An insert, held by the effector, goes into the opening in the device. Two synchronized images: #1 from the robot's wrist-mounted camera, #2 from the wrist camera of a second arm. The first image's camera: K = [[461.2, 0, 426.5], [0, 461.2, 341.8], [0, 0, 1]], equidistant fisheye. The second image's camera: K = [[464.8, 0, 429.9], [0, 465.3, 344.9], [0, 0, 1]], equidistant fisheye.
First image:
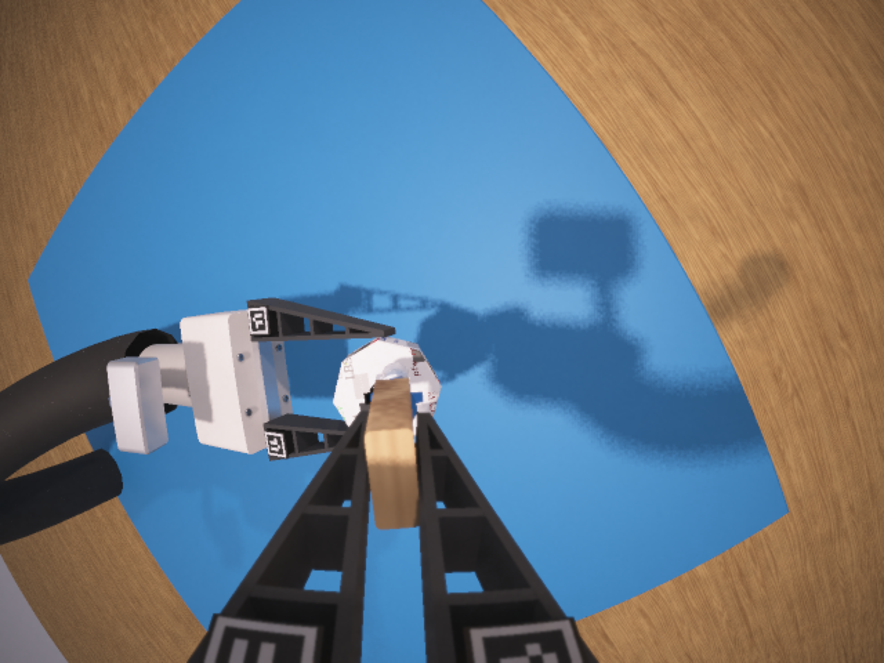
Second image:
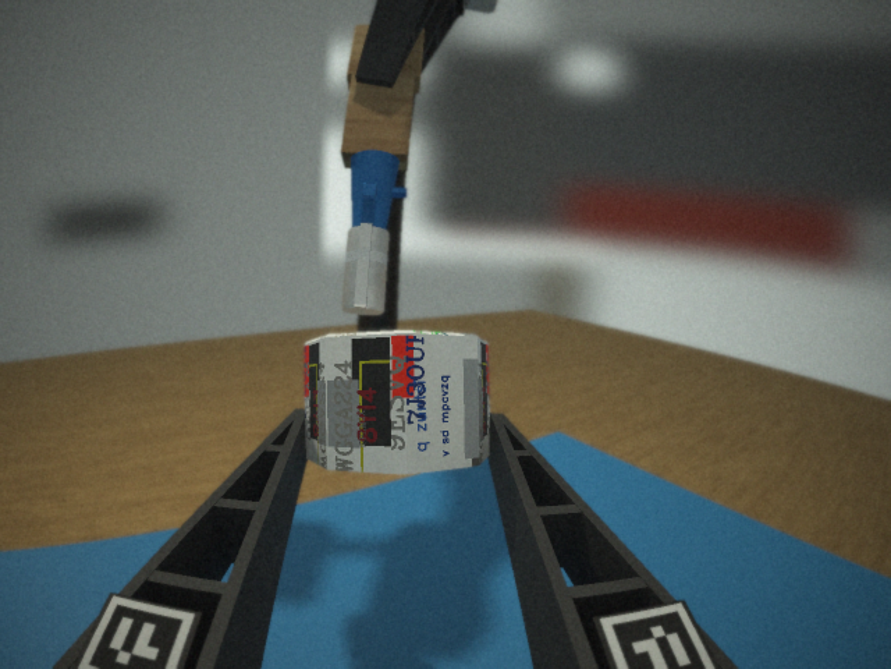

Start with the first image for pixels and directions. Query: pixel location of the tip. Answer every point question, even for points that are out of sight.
[395, 376]
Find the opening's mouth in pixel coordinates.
[384, 396]
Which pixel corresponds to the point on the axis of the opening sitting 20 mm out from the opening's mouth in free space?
[382, 406]
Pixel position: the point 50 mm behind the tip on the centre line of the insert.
[394, 410]
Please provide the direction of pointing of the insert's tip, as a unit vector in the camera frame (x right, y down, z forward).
[-0.06, -0.16, 0.99]
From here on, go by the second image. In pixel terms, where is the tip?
[362, 311]
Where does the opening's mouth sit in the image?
[399, 340]
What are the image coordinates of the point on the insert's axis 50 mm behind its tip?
[375, 157]
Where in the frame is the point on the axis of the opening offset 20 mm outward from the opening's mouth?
[398, 269]
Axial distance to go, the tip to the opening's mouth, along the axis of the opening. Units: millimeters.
9 mm
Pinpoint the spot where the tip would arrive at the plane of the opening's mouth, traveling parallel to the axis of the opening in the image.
[362, 343]
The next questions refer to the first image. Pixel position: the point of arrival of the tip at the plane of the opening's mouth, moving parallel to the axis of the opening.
[395, 372]
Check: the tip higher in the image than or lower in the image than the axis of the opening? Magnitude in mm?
higher, 11 mm
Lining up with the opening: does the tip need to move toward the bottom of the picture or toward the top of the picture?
down
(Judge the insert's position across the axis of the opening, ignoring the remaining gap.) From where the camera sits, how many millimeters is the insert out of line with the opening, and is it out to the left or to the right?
5 mm, to the right
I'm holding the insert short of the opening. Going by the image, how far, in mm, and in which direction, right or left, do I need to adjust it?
5 mm, left
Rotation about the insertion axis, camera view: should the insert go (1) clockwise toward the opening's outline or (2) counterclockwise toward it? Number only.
2
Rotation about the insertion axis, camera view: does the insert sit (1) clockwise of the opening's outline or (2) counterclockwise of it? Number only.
1
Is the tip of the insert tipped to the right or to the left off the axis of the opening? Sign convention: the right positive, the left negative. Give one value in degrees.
0
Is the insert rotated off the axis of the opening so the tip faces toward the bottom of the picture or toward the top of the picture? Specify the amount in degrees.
up, 4 degrees
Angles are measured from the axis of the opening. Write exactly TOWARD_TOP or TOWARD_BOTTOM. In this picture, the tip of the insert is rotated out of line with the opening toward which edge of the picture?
TOWARD_TOP
